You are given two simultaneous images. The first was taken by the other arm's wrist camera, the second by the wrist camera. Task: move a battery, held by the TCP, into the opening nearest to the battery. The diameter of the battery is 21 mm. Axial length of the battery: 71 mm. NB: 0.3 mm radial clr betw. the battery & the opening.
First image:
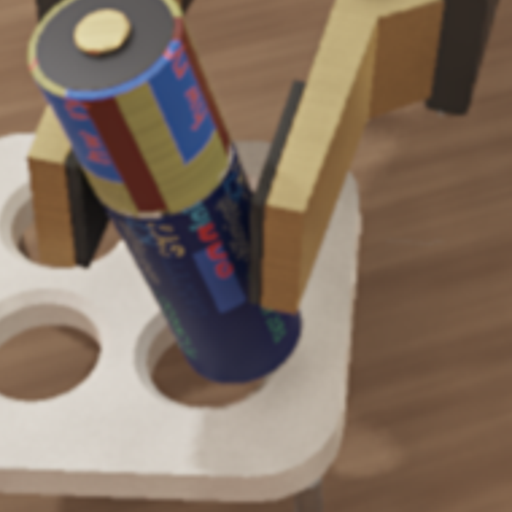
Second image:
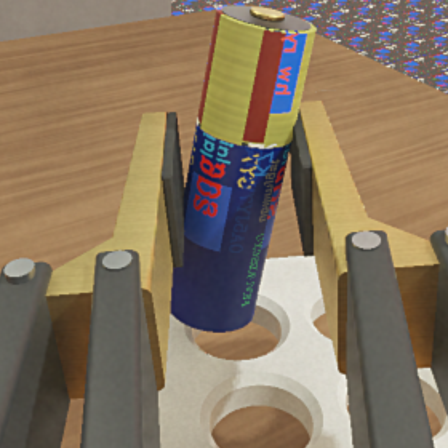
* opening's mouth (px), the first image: [207, 351]
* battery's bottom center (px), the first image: [243, 333]
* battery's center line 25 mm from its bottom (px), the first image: [201, 244]
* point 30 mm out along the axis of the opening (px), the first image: [187, 235]
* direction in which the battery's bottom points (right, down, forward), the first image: [0.15, 0.53, 0.83]
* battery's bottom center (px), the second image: [209, 307]
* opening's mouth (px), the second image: [237, 323]
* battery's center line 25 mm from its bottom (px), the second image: [228, 212]
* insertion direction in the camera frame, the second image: [-0.05, 0.90, 0.42]
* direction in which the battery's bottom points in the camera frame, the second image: [-0.19, 0.93, 0.32]
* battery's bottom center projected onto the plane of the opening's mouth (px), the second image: [209, 326]
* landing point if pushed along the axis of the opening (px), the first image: [246, 353]
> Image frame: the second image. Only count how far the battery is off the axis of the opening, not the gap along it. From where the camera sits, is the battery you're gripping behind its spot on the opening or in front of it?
In front
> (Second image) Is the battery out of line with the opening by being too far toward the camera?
Yes
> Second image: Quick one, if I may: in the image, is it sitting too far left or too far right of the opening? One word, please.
left
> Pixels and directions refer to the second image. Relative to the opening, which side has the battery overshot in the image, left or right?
Left
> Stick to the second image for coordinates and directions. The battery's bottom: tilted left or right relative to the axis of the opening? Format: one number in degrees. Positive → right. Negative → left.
-9
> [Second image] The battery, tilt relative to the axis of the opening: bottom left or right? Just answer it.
left
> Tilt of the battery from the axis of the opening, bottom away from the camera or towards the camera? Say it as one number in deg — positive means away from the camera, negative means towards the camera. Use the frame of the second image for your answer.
-6
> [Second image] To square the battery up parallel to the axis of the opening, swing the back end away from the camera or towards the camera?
towards
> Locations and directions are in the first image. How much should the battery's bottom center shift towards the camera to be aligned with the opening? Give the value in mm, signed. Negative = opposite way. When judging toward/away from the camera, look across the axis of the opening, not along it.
-1.7
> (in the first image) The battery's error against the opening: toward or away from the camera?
Toward
